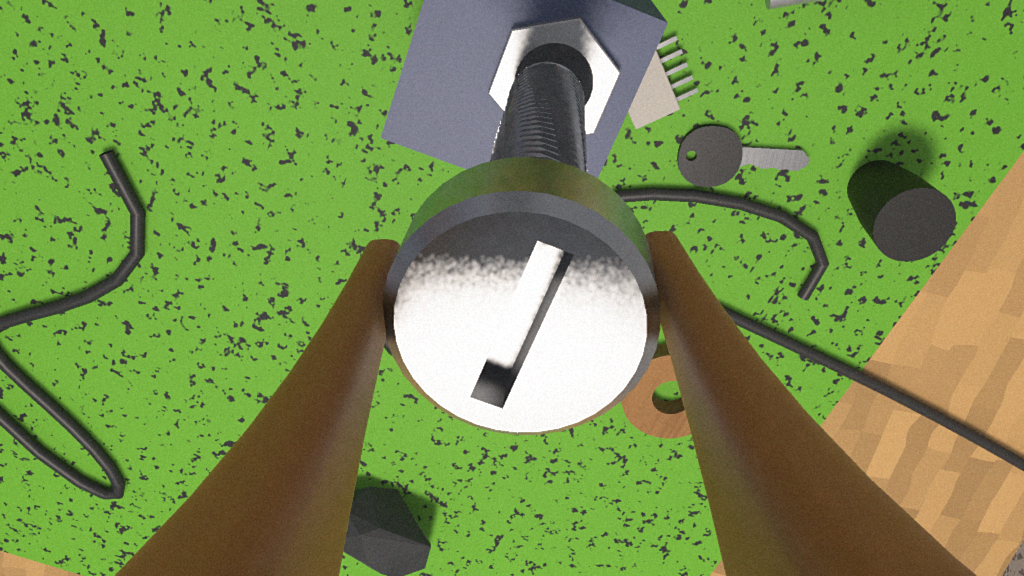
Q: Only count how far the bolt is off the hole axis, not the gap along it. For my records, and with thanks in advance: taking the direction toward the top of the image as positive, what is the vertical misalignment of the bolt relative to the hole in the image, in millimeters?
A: -2.1 mm
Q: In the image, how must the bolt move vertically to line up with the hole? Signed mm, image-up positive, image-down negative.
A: +2.1 mm
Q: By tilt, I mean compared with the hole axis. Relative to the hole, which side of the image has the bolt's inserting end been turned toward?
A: Right
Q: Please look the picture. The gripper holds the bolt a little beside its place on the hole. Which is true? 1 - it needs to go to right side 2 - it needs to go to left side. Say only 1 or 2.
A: 1
